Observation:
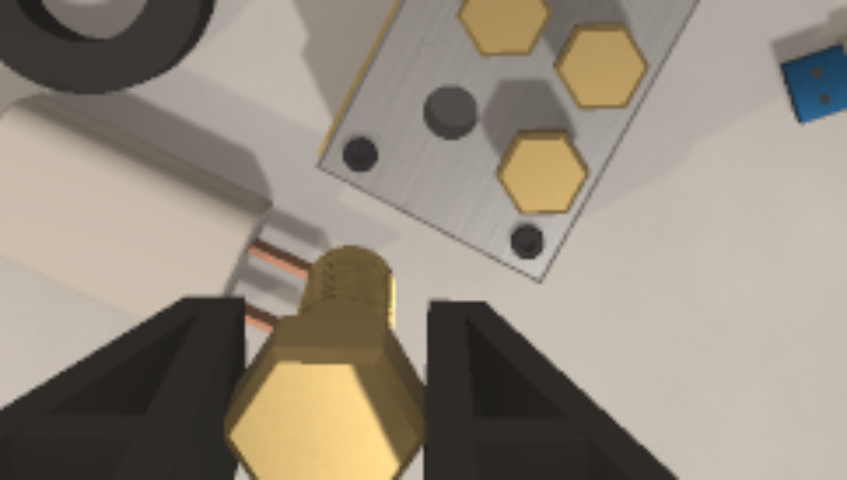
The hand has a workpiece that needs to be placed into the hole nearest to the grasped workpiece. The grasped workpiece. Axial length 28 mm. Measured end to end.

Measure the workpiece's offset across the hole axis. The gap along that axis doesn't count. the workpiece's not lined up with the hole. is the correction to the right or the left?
to the right
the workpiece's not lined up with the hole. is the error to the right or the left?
to the left
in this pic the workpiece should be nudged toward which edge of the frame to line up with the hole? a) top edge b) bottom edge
a
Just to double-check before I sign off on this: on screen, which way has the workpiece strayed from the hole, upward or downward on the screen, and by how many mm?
Downward, 4 mm
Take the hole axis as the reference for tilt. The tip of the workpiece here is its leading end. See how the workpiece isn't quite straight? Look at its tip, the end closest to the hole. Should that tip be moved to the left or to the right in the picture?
Right
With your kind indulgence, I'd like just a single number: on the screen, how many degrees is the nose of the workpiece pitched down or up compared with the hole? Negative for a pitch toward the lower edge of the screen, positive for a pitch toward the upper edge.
+6°
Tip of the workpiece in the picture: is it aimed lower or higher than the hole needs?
higher
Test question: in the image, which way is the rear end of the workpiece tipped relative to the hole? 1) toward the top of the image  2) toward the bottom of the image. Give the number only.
2
